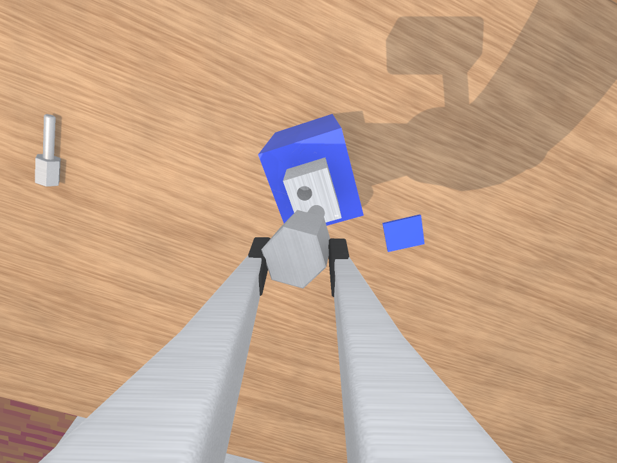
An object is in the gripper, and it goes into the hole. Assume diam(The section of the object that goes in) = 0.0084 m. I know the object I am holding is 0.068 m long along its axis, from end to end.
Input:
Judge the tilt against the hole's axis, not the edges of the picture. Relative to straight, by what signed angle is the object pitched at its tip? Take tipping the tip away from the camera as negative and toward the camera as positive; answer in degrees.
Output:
-9°
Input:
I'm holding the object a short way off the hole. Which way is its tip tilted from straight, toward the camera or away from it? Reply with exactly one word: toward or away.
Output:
away
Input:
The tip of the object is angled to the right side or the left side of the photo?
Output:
It is angled to the right side.
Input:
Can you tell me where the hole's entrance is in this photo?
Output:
(304, 193)
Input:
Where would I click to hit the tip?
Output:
(316, 212)
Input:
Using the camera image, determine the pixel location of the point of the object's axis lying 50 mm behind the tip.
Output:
(302, 241)
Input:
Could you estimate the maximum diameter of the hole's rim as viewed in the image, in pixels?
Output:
15 px
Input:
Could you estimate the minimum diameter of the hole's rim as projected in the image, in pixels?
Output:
14 px
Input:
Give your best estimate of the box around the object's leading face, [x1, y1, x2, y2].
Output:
[310, 206, 323, 218]
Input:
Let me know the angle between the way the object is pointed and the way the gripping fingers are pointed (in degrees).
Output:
13°
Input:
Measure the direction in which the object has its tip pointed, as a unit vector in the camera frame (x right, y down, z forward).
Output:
[0.13, -0.27, 0.96]
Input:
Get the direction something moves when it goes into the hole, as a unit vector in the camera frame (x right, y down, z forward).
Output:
[0.01, -0.42, 0.91]
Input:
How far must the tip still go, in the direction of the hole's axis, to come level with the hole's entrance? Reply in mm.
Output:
31 mm
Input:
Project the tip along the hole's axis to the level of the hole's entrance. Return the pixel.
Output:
(316, 193)
